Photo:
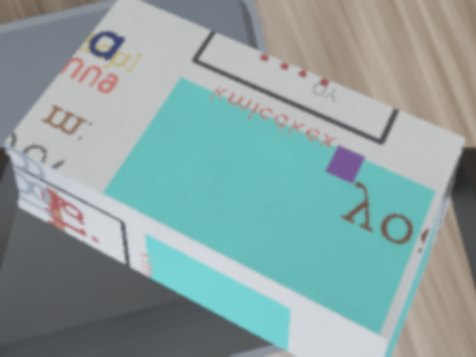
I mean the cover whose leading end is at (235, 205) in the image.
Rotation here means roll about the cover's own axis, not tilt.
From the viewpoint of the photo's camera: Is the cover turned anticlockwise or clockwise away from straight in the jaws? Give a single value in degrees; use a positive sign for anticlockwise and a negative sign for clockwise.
-28
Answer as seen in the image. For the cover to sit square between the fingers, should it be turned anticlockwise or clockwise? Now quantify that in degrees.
Anticlockwise, 28°
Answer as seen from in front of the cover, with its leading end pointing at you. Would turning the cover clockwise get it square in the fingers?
Yes
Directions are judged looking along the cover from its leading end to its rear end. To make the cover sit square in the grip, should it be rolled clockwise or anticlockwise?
Clockwise
